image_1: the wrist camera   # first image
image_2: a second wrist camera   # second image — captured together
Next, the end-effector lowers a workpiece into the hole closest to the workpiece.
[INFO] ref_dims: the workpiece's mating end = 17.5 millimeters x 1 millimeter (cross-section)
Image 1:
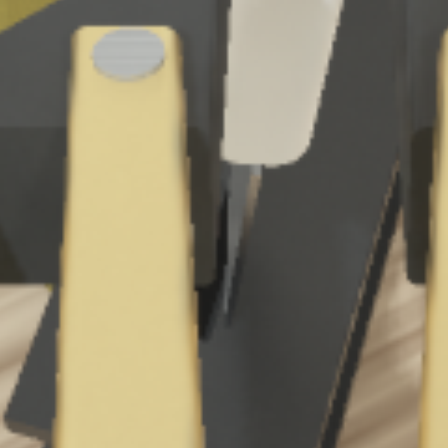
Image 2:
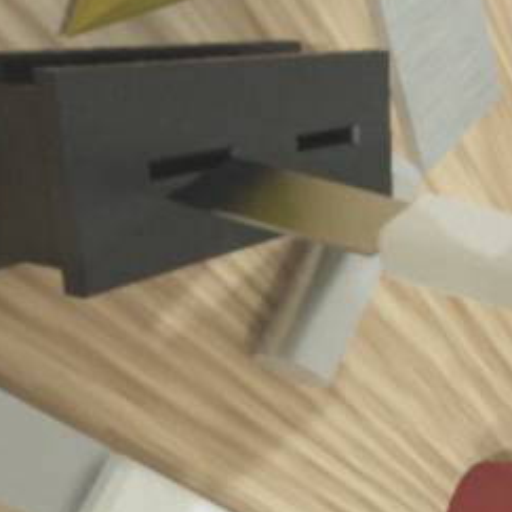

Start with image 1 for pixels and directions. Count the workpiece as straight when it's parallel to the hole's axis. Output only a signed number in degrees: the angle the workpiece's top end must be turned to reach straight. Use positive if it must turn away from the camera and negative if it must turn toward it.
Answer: 2

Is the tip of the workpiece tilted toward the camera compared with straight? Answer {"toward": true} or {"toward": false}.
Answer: {"toward": false}

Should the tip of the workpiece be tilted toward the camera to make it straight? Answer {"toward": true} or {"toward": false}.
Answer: {"toward": true}

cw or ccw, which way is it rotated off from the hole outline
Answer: ccw

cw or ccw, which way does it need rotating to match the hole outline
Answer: cw

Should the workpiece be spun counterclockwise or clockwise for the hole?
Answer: Clockwise

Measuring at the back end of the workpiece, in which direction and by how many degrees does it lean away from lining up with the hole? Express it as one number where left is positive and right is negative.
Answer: -6°

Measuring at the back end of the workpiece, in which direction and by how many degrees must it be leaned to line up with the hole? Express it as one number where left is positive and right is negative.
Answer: +6°

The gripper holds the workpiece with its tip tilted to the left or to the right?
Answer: The tip is tilted to the left.

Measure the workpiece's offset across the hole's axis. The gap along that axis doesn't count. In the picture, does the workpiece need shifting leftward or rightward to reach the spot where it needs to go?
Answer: It needs shifting leftward.

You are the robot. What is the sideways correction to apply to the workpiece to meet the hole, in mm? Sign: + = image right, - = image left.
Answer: -1.6 mm

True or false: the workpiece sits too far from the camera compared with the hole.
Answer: False
